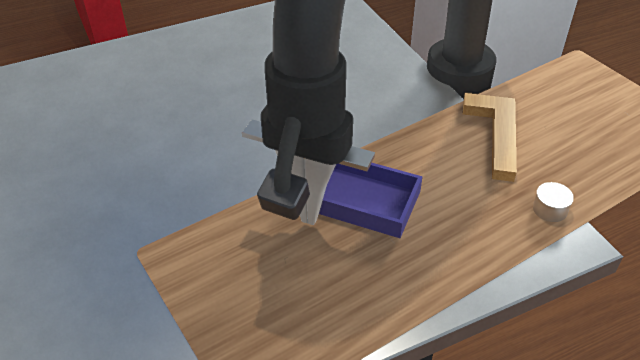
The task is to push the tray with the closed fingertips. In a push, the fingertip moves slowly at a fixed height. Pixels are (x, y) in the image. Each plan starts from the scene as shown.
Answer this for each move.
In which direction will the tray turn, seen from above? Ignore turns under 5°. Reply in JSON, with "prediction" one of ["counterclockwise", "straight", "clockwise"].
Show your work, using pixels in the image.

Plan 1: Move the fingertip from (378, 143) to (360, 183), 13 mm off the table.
Center of mass: (356, 193)
Looking along the push, its line passes 1 mm left of the center of mass.
That leaves almost no lever to turn it.
Answer: {"prediction": "straight"}

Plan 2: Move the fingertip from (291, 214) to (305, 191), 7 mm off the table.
Center of mass: (356, 193)
Looking along the push, its line passes 53 mm left of the center of mass.
Pushing on the left turns it clockwise.
Answer: {"prediction": "clockwise"}

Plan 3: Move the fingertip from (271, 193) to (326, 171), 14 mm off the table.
Center of mass: (356, 193)
Looking along the push, its line passes 40 mm left of the center of mass.
Pushing on the left turns it clockwise.
Answer: {"prediction": "clockwise"}

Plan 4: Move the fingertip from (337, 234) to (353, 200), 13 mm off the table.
Center of mass: (356, 193)
Looking along the push, its line passes 1 mm right of the center of mass.
That leaves almost no lever to turn it.
Answer: {"prediction": "straight"}

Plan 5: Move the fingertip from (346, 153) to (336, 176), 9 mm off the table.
Center of mass: (356, 193)
Looking along the push, its line passes 29 mm right of the center of mass.
Pushing on the right turns it counterclockwise.
Answer: {"prediction": "counterclockwise"}

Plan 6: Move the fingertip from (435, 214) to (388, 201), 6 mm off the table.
Center of mass: (356, 193)
Looking along the push, its line passes 3 mm right of the center of mass.
That leaves almost no lever to turn it.
Answer: {"prediction": "straight"}

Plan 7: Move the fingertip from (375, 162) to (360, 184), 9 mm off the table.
Center of mass: (356, 193)
Looking along the push, its line passes 1 mm right of the center of mass.
That leaves almost no lever to turn it.
Answer: {"prediction": "straight"}

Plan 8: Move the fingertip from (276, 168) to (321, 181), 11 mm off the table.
Center of mass: (356, 193)
Looking along the push, its line passes 1 mm right of the center of mass.
That leaves almost no lever to turn it.
Answer: {"prediction": "straight"}
